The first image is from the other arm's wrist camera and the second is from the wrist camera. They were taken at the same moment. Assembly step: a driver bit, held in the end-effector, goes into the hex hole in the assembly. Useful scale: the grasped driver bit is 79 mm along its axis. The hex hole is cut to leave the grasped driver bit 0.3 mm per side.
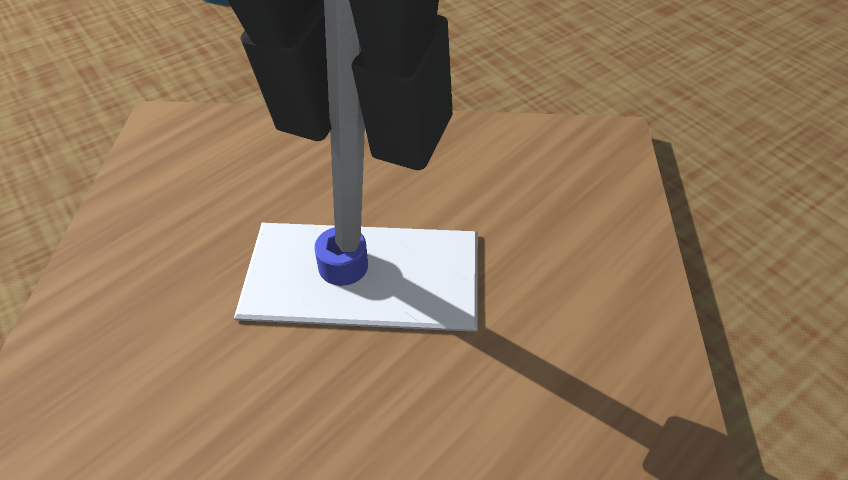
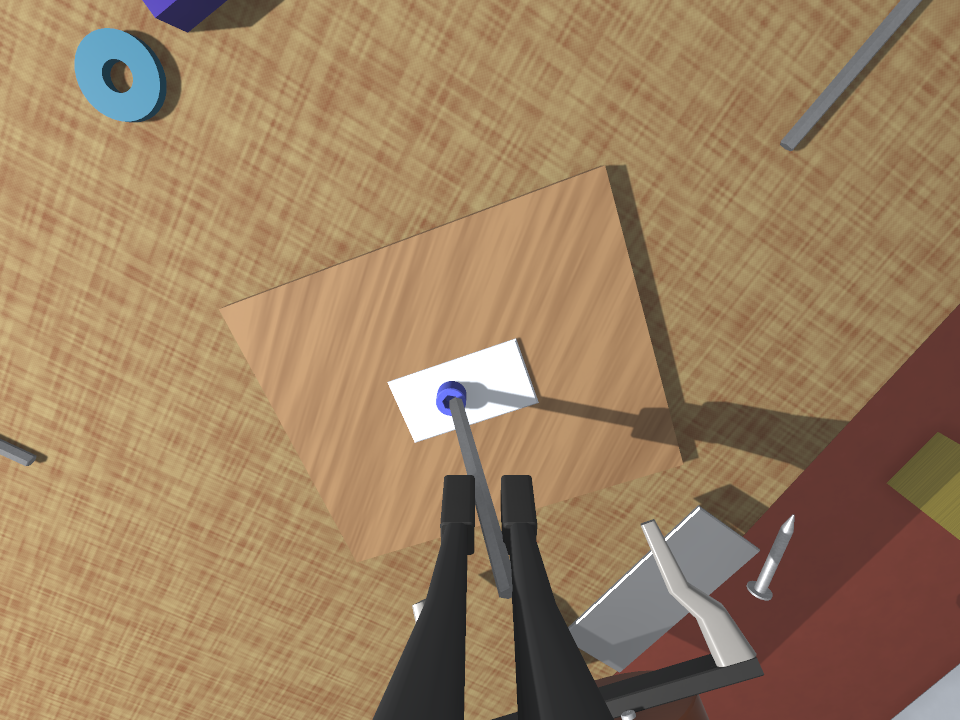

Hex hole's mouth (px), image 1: x=340, y=244
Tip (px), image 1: x=348, y=242
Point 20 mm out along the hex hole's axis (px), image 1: x=330, y=177
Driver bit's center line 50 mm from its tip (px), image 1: x=347, y=108
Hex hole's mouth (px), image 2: x=450, y=402
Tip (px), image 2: x=455, y=402
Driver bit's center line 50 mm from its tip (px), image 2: x=484, y=505
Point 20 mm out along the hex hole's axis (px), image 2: x=447, y=427
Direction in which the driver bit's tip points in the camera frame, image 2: [-0.21, -0.54, 0.81]
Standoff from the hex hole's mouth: 1 mm
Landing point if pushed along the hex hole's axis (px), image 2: x=455, y=401
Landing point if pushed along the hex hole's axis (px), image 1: x=348, y=244
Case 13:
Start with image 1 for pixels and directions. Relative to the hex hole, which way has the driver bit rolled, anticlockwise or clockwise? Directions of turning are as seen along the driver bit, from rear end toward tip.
Clockwise
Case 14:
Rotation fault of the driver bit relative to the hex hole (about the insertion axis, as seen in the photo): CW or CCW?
CW
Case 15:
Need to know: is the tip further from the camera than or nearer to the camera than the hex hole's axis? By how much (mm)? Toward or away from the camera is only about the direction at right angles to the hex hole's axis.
Nearer, 1 mm
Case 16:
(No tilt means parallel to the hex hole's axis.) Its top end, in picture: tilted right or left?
right
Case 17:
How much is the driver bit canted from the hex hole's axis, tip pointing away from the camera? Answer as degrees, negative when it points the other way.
18
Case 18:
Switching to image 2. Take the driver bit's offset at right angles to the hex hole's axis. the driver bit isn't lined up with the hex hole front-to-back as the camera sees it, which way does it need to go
back, away from the camera
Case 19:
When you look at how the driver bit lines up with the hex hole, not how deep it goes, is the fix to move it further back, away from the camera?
Yes
